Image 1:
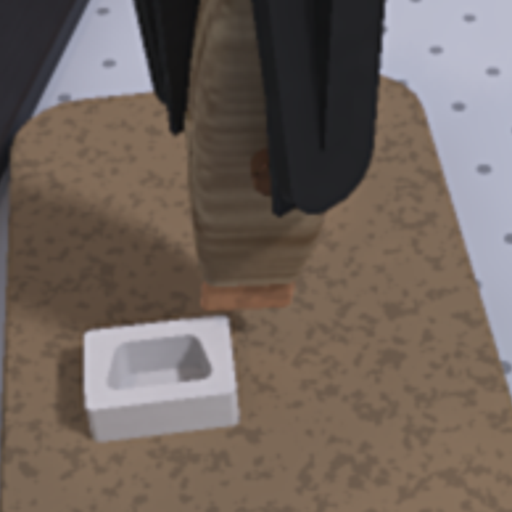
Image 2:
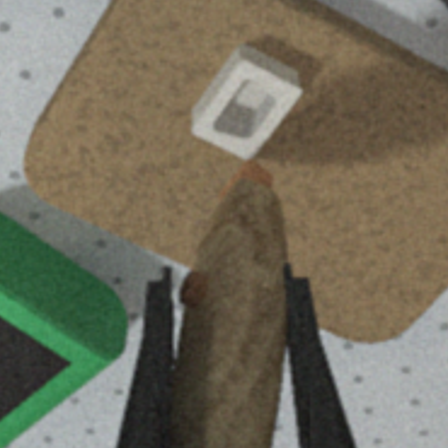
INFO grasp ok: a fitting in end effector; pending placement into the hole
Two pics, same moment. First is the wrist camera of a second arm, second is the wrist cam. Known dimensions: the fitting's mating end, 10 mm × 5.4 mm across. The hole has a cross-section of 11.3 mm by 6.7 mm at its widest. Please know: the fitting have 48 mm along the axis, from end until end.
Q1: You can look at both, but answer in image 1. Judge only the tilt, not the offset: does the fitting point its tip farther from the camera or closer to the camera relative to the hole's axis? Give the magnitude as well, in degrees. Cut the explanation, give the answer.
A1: Farther, 4°

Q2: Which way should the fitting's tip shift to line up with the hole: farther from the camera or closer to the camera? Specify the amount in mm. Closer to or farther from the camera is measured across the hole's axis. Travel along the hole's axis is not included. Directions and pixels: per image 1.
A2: Closer, 6.3 mm

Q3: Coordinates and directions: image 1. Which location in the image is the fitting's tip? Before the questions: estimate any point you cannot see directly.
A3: [243, 291]

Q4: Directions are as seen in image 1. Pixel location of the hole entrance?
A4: [158, 361]

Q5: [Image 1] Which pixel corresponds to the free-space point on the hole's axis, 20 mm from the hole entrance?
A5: [137, 224]

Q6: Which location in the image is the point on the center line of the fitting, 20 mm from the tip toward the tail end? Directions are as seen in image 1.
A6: [261, 158]

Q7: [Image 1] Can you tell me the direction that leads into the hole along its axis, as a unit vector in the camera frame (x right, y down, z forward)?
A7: [0.02, 0.73, 0.68]

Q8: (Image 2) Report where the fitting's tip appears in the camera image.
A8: [247, 182]

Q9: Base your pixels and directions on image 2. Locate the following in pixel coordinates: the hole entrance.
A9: [245, 111]

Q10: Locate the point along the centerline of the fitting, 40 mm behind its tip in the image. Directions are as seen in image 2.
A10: [222, 420]

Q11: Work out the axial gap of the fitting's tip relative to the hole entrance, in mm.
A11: 2.5 mm

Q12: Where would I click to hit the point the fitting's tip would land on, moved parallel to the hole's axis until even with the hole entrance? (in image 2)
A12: [246, 172]

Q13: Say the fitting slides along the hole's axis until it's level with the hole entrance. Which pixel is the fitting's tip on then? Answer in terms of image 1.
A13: [245, 307]
